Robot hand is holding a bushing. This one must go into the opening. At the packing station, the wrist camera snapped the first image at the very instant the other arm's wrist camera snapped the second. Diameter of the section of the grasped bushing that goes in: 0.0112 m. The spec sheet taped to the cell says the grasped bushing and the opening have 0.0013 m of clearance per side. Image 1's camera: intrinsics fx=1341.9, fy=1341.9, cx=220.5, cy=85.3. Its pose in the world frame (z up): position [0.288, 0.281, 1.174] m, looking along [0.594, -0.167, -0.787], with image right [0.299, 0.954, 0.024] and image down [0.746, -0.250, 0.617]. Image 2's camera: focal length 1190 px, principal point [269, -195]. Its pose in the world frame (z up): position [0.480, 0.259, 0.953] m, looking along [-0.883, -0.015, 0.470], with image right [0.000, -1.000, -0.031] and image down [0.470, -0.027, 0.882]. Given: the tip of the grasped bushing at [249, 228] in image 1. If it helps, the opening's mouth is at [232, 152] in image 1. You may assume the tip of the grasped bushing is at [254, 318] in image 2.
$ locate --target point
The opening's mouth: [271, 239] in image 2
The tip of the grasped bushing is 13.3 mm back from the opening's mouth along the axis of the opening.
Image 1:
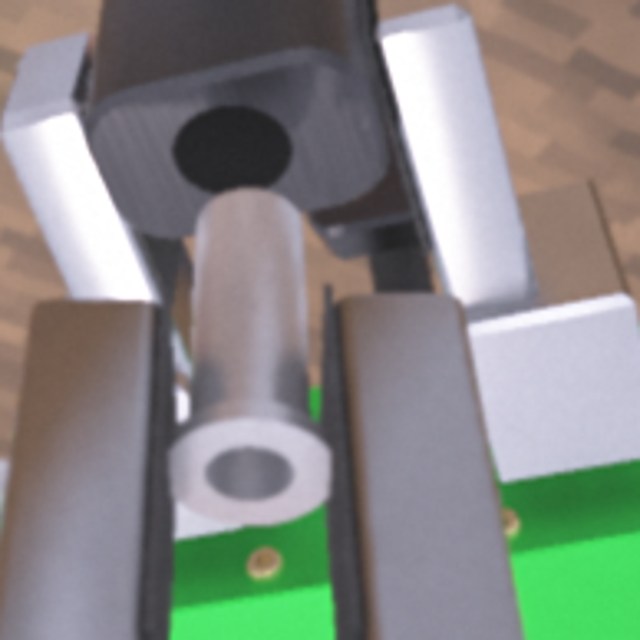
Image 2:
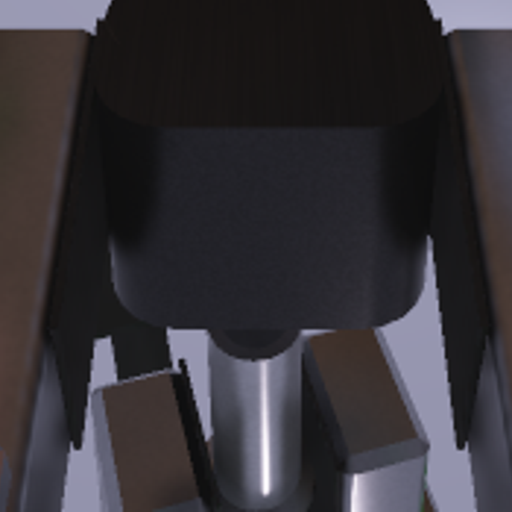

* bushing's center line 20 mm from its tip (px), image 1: [249, 376]
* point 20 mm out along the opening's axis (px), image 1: [231, 280]
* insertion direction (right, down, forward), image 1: [0.01, -0.61, 0.79]
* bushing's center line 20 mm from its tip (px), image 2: [256, 425]
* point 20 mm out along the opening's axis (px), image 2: [271, 357]
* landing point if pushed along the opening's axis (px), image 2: [253, 237]
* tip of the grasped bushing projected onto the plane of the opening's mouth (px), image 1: [248, 147]

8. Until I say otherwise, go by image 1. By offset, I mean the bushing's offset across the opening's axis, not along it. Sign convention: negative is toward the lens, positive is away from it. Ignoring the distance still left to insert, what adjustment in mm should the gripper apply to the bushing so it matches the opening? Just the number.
0.7

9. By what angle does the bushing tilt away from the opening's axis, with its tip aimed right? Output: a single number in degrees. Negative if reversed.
0

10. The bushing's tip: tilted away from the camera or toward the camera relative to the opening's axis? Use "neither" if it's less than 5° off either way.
neither

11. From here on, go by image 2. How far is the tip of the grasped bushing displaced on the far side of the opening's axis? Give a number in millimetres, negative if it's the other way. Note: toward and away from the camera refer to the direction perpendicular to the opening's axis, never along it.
0.2

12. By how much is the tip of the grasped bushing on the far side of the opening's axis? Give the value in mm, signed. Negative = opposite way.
0.2
